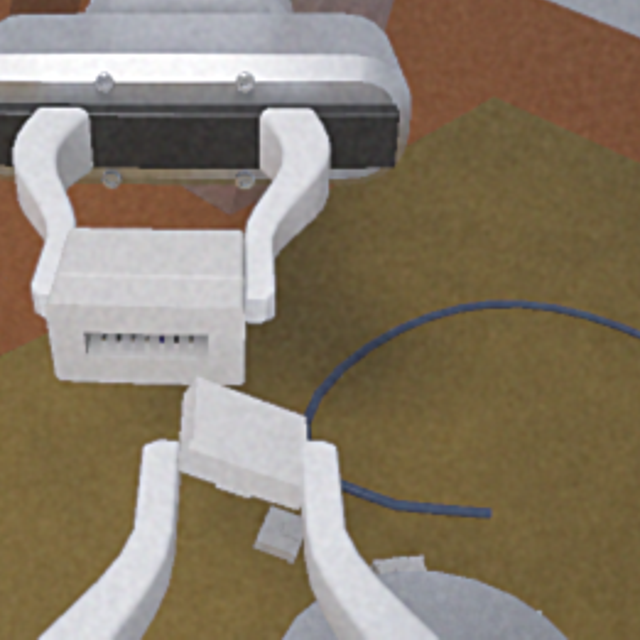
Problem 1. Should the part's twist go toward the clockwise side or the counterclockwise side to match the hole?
counterclockwise
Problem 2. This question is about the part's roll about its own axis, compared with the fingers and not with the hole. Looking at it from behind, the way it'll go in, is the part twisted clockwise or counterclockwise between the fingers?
clockwise
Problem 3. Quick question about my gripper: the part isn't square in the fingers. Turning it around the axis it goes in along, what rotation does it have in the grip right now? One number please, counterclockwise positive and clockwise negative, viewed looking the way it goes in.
-29°
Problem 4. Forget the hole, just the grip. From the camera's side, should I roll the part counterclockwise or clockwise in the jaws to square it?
counterclockwise
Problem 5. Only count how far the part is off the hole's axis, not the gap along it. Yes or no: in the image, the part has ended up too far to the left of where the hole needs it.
No
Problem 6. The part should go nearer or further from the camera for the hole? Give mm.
Nearer, 5.6 mm.
